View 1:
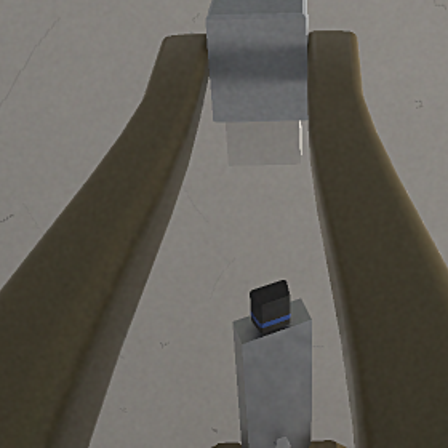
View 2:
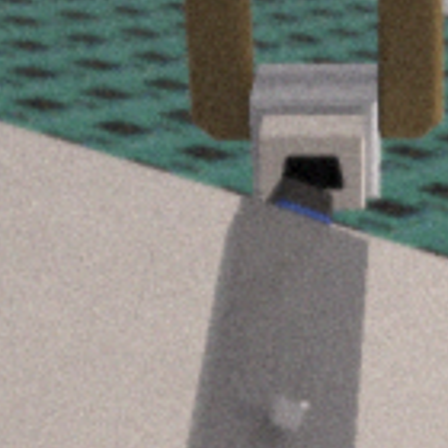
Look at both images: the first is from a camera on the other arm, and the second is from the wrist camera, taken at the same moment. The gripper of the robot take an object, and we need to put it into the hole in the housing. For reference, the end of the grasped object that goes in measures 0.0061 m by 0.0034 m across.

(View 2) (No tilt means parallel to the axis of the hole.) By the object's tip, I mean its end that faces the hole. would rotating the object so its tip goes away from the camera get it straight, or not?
yes

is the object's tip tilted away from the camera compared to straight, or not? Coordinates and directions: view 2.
no

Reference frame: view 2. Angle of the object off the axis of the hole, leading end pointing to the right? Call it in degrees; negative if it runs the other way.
0.1

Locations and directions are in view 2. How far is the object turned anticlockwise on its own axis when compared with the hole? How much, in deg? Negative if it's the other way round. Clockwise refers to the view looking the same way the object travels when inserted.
-22.9

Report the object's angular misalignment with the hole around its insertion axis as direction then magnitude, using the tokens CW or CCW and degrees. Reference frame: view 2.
CW 22.9

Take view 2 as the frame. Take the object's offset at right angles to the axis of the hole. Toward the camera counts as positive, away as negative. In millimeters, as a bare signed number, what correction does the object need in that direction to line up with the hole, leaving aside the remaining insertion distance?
-4.4
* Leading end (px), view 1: (271, 292)
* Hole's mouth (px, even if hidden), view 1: (266, 151)
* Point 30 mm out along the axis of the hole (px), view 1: (274, 313)
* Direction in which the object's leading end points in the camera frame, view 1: [0.01, -0.84, -0.54]
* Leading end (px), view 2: (302, 199)
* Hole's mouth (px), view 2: (312, 172)
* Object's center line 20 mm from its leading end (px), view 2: (286, 323)
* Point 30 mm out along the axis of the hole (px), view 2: (300, 276)
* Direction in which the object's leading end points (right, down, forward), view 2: [0.03, -0.63, 0.78]
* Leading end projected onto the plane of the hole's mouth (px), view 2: (310, 130)
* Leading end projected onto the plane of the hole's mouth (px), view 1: (264, 167)

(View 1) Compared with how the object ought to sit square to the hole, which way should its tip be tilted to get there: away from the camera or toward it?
Away from the camera

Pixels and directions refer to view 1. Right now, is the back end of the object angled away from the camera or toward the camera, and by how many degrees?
Away from the camera, 11.8 degrees
